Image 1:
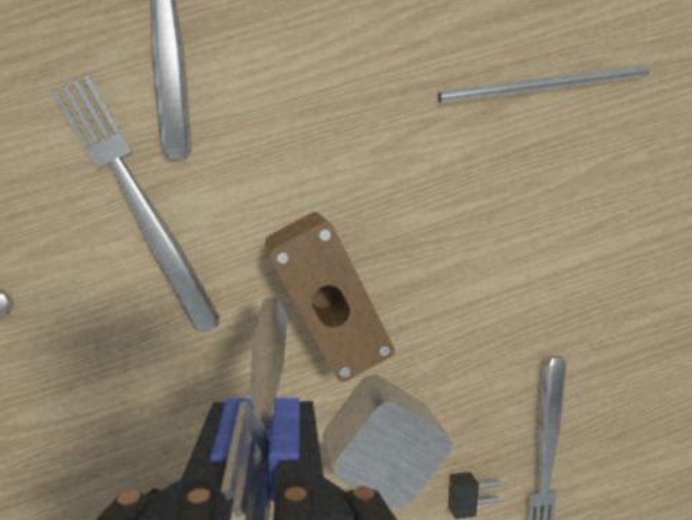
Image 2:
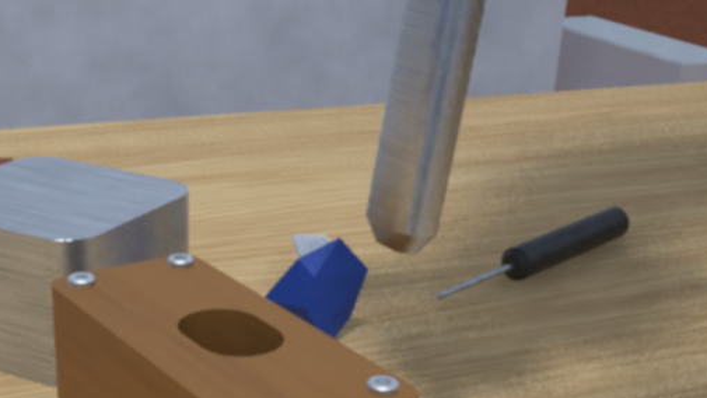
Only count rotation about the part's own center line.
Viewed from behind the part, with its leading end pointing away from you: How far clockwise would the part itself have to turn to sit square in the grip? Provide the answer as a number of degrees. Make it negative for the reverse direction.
24
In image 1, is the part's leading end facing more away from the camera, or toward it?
Away
